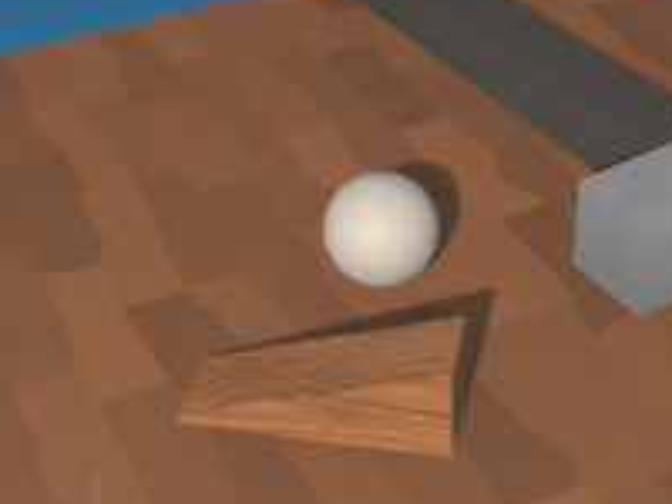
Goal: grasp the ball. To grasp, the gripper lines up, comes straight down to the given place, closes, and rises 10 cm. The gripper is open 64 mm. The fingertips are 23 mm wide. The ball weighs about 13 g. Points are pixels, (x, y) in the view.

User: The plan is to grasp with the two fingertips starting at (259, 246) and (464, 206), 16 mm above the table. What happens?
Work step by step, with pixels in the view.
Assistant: Way in: clear.
The fingers overlap it by 19 mm from their tips.
Width at the pads: 34 mm
Once gripped, the pads press on it head-on.
Weight: about 13 g
Center of mass: (381, 229), 5 mm horizontally from the middle of where it's gripped
The pads can hold that.
Answer: It's held firmly, and lifts cleanly.
